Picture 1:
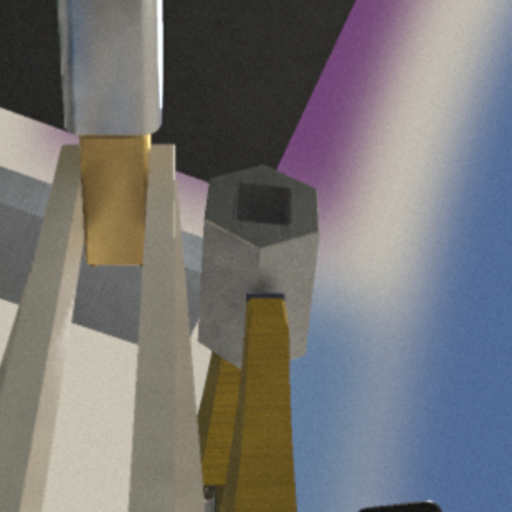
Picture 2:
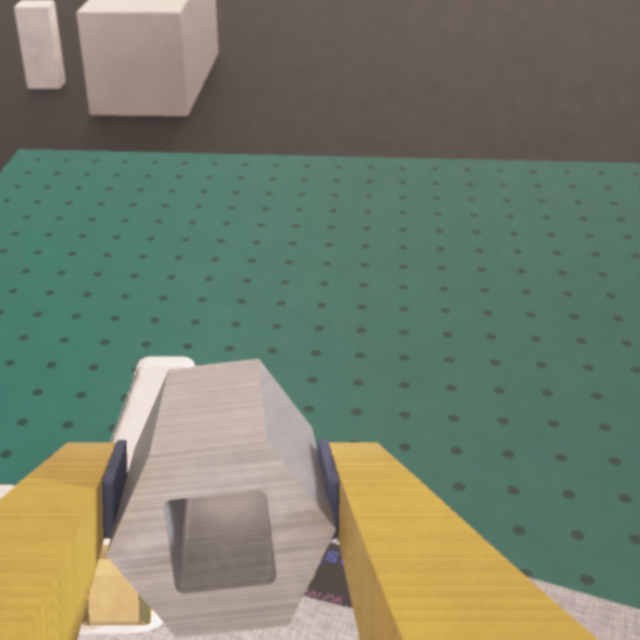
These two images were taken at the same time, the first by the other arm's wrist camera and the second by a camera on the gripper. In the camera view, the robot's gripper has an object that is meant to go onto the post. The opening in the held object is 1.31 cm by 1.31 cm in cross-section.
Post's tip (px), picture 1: [119, 249]
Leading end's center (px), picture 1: [262, 203]
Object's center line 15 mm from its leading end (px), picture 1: [258, 255]
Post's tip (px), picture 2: [113, 598]
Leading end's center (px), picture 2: [223, 437]
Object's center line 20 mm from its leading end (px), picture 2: [221, 488]
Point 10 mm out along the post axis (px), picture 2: [105, 629]
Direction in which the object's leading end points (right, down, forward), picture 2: [0.00, -0.21, 0.98]
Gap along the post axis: 4 mm
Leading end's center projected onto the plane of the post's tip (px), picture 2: [223, 428]
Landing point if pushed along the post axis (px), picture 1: [263, 187]
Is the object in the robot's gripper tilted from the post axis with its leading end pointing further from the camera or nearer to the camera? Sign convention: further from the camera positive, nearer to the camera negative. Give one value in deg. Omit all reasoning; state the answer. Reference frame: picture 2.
-2
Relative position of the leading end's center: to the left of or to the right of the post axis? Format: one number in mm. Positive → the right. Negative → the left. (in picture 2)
+14
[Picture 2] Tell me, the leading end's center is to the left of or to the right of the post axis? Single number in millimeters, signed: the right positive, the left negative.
+14
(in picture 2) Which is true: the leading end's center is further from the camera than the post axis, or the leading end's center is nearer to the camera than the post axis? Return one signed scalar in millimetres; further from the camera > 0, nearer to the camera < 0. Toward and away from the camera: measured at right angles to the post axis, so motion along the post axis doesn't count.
-34
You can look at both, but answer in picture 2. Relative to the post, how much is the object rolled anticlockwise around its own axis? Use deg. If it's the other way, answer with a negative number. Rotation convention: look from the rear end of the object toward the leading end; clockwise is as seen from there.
+7
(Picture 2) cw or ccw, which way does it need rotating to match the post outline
cw
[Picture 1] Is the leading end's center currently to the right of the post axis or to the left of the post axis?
Right
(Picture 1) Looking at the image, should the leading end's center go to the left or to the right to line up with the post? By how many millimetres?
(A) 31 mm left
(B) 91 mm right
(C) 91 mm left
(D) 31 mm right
A
